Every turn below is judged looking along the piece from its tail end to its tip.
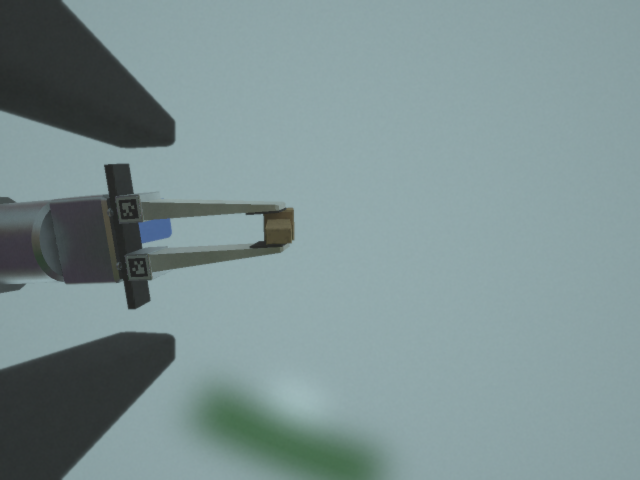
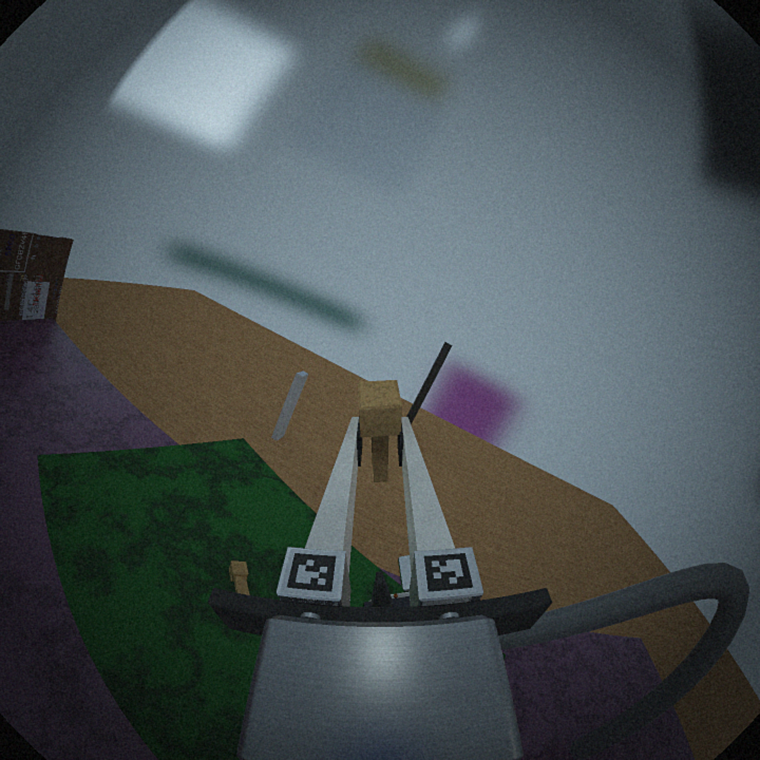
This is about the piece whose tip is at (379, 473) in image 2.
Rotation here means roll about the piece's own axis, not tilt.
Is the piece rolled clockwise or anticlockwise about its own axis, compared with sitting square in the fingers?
anticlockwise
